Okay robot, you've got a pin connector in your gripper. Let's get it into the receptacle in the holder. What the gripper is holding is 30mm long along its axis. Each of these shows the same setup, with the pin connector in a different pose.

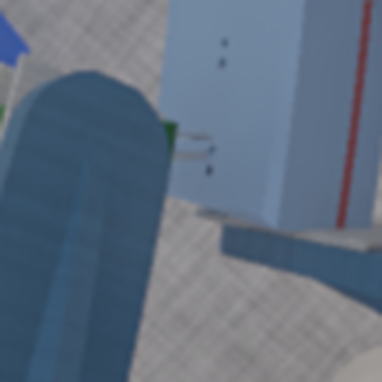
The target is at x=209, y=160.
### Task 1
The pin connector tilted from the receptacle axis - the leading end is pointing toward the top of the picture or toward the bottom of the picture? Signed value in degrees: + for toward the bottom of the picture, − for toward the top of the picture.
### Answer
0
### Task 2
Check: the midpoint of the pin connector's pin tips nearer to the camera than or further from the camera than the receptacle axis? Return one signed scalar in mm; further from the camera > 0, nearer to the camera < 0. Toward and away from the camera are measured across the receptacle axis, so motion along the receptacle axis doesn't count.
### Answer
-0.2

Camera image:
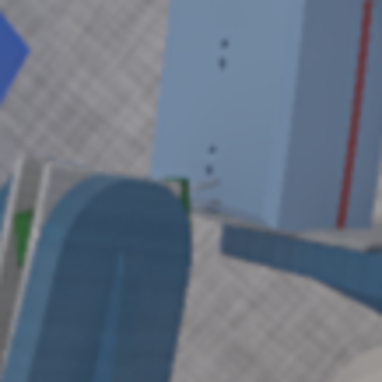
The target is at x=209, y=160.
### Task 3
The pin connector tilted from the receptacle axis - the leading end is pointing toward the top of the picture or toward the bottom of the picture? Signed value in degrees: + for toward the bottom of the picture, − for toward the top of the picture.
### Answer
-12
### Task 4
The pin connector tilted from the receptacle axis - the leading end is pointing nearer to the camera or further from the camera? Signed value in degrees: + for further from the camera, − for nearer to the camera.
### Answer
7
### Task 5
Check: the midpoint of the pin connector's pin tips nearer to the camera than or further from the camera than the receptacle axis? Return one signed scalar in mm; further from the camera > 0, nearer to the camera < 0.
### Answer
-2.7

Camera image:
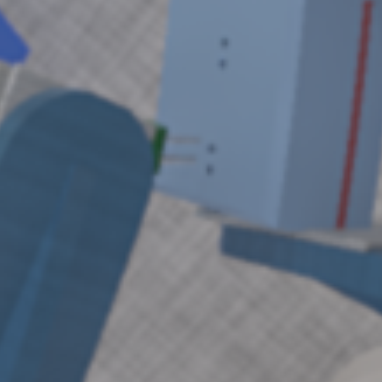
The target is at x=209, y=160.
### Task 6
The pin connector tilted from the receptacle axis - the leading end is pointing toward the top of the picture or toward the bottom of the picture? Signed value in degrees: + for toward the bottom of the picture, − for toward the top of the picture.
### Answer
0
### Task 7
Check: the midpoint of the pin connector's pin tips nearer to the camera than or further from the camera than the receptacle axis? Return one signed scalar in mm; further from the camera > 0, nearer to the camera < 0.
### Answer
-0.1

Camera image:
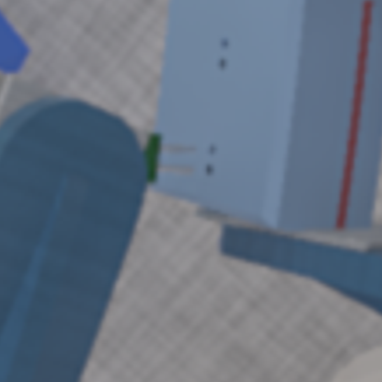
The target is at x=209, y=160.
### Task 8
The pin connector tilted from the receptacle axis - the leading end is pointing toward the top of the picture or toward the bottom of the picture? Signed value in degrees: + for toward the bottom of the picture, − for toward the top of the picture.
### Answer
0
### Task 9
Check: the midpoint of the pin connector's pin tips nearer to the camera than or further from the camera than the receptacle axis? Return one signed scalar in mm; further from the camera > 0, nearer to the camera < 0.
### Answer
0.0

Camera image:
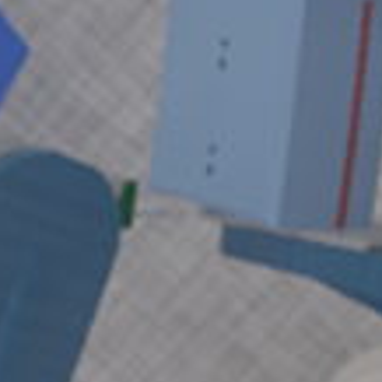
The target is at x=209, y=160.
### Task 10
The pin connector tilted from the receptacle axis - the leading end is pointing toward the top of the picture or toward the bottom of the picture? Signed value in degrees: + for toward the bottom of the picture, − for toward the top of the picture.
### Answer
0
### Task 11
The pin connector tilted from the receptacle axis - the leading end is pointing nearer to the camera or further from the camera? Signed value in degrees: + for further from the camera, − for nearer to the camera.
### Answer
-2
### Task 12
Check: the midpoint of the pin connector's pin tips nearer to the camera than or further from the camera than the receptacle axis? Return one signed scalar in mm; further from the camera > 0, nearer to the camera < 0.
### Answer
2.3
